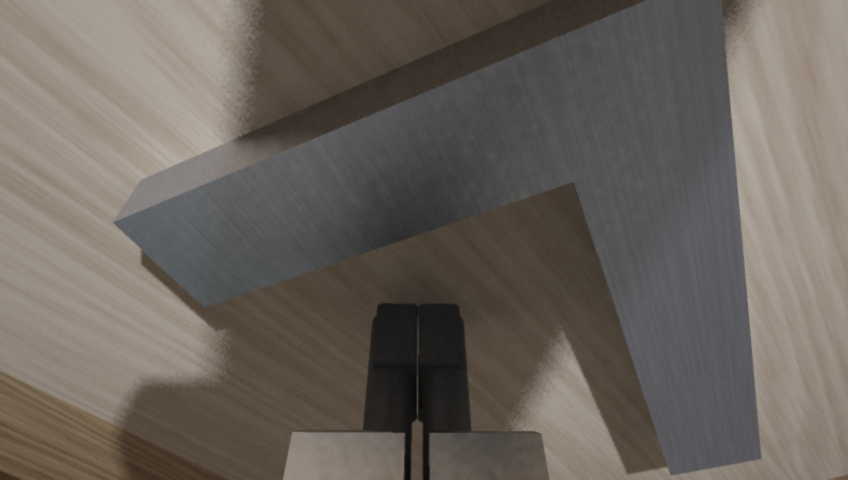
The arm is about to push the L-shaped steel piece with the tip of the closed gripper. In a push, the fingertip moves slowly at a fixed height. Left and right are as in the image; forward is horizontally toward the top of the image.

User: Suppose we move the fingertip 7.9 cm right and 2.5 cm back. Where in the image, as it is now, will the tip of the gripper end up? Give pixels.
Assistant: (713, 394)

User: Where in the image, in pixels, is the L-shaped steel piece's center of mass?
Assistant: (571, 264)

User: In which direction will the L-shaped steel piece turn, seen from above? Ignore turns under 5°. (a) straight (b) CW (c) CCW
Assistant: c

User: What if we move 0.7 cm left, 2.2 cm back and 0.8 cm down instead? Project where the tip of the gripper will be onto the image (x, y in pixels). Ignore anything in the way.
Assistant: (392, 361)
